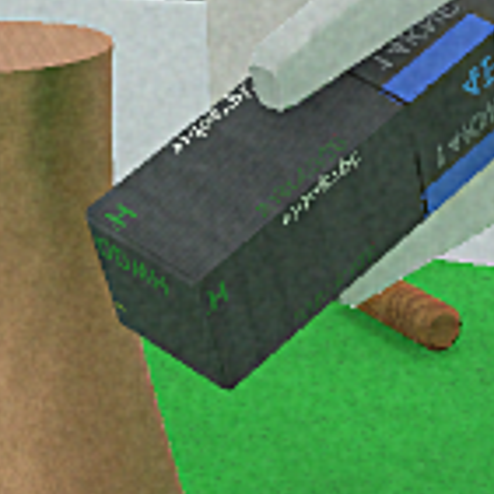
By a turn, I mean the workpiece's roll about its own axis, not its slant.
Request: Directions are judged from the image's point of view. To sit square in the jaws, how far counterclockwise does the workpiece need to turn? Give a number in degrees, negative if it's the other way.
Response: 12.7
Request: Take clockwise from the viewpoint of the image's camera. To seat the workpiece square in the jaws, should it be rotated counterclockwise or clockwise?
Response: counterclockwise
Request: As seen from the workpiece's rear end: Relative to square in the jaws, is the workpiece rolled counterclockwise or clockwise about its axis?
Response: counterclockwise
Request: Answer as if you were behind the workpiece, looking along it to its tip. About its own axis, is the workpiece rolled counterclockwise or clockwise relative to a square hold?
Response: counterclockwise
